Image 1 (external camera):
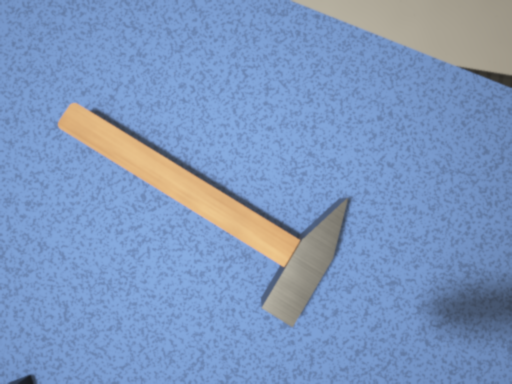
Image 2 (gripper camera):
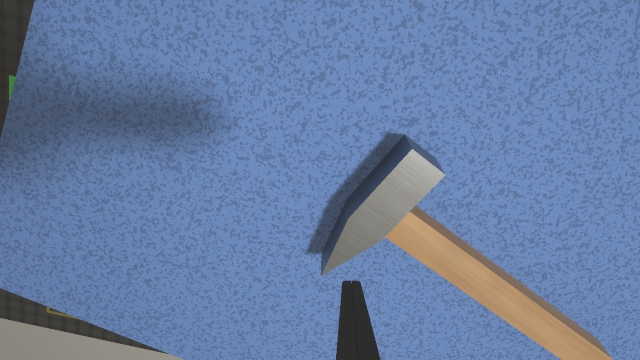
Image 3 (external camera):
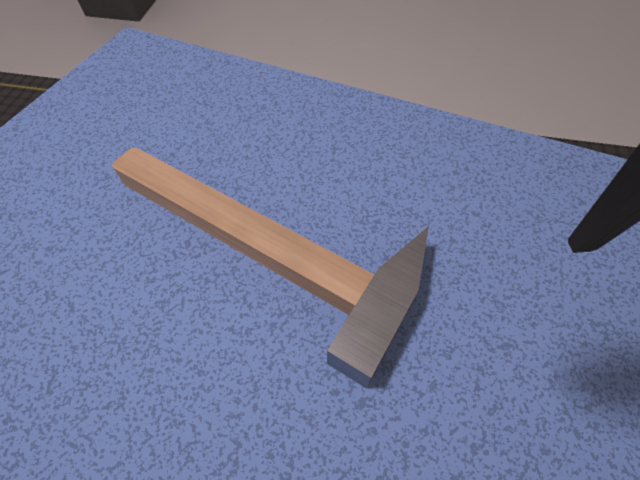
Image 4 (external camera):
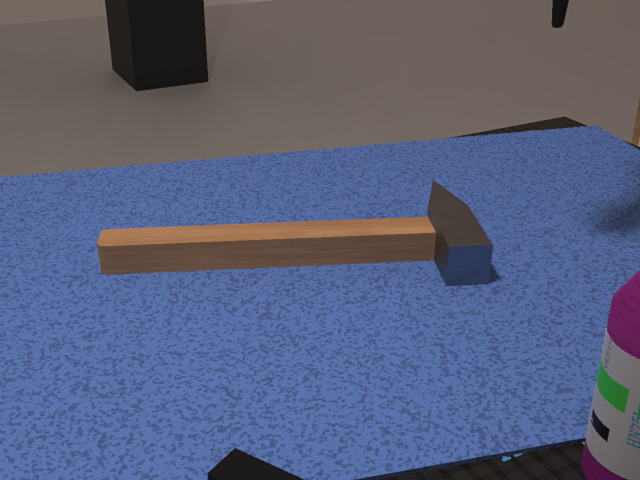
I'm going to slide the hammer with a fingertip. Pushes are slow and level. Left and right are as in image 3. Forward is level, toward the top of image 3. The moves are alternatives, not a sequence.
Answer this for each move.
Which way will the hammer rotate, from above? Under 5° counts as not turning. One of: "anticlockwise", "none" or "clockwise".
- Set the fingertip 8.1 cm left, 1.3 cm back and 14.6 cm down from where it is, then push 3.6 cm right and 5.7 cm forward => none
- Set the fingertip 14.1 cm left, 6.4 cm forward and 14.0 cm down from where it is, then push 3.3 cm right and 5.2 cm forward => clockwise
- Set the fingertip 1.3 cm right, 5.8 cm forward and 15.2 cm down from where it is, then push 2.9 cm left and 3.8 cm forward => anticlockwise
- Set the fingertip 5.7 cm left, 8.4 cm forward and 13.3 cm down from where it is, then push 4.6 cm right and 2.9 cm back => clockwise
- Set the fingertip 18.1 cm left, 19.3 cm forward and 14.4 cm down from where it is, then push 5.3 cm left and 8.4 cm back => anticlockwise
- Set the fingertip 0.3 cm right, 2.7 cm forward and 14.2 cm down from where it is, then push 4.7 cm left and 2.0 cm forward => none
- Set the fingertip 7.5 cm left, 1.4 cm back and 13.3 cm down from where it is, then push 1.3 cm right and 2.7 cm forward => none
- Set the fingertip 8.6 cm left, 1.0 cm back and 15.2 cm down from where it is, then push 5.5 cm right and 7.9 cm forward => clockwise
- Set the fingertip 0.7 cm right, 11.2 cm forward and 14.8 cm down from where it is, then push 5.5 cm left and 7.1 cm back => none
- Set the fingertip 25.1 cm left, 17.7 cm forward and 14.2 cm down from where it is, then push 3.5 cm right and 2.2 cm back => none
